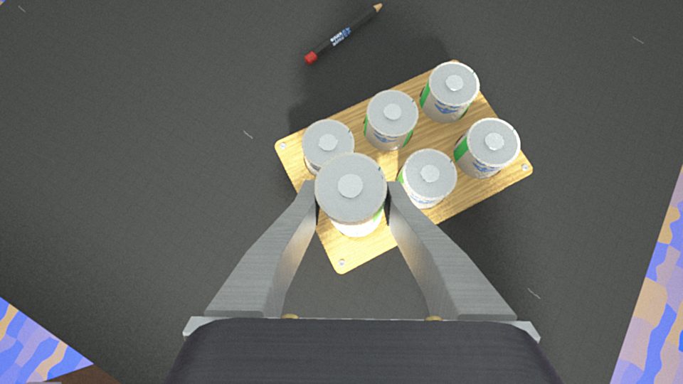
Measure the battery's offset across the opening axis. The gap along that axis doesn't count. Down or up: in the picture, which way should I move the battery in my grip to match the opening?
down
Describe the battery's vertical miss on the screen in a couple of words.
Too far up
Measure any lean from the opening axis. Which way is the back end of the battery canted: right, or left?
It's canted left.
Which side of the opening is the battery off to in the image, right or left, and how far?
Left, 3.5 mm
